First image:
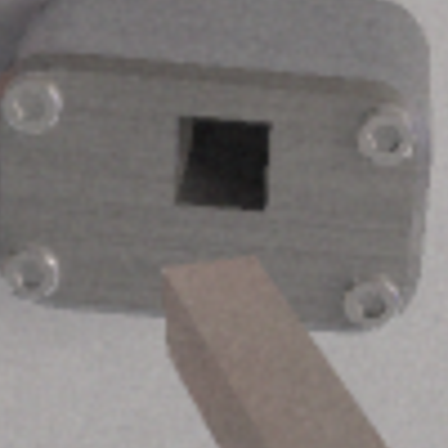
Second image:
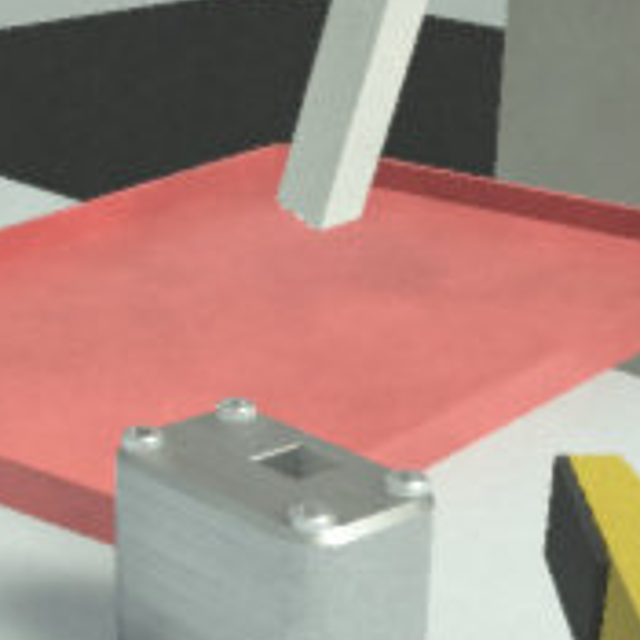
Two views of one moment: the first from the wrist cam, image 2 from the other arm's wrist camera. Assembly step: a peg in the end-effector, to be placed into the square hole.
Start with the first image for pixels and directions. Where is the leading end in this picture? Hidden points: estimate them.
[209, 303]

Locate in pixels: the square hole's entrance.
[221, 165]

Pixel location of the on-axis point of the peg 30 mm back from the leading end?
[294, 440]

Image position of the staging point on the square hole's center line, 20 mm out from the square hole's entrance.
[206, 226]

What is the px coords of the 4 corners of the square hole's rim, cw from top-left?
[177, 116], [270, 125], [264, 212], [174, 204]

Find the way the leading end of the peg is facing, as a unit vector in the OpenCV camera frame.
[-0.33, -0.48, 0.81]

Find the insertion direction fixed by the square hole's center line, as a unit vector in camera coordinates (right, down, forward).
[-0.01, -0.48, 0.88]

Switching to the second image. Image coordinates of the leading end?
[317, 212]

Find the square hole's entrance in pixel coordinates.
[298, 461]

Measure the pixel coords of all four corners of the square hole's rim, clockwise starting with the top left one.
[252, 459], [300, 443], [345, 463], [297, 479]

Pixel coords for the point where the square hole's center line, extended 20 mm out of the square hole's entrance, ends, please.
[302, 341]

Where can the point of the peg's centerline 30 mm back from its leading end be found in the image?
[370, 30]

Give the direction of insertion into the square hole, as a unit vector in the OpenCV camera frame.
[0.00, 0.92, 0.38]

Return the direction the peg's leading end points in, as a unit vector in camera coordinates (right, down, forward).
[-0.21, 0.78, 0.60]

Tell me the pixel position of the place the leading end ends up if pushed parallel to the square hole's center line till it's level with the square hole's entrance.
[308, 465]

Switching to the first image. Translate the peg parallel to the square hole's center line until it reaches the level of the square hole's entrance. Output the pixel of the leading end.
[240, 165]

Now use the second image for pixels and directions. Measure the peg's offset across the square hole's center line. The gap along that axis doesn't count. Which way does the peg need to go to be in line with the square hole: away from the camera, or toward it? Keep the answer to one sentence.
It needs to go away from the camera.

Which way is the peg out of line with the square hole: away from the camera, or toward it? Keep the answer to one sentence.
It is out of line toward the camera.

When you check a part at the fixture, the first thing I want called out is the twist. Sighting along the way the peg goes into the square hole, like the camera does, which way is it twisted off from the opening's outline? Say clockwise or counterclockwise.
counterclockwise

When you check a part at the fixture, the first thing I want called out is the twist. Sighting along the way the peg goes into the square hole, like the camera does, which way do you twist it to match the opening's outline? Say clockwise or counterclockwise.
clockwise

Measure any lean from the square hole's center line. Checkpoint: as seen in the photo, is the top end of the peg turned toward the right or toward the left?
right

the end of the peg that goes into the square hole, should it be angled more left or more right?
right

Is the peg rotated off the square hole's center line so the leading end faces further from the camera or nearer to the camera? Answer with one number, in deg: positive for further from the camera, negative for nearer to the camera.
14

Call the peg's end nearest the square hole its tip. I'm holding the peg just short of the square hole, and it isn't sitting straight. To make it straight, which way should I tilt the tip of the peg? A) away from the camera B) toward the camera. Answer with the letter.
B
